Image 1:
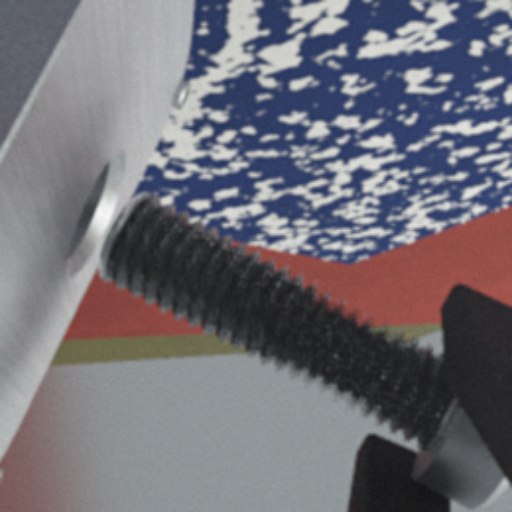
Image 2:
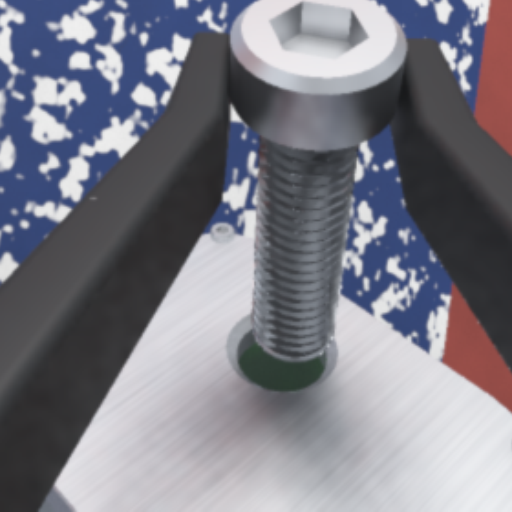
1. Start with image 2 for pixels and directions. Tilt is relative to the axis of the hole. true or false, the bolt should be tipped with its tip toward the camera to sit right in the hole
true
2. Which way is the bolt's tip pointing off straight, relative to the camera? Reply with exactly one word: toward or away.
away
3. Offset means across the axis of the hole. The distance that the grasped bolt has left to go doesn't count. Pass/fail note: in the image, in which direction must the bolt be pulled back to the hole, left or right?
Left
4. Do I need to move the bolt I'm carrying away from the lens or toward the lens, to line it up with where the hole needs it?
I need to move it toward the lens.
